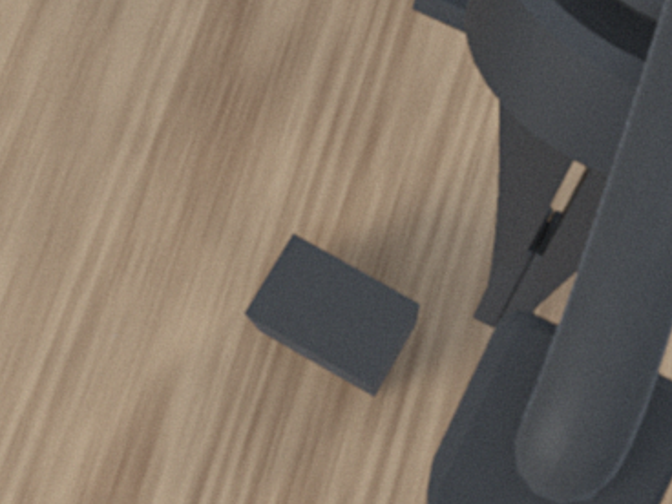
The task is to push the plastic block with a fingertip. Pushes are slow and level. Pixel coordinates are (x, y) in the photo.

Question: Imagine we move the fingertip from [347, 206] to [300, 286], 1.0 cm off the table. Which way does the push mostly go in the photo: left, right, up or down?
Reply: down

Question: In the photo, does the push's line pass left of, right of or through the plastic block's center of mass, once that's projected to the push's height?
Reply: Left of it

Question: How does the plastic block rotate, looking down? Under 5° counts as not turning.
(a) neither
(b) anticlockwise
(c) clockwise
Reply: b
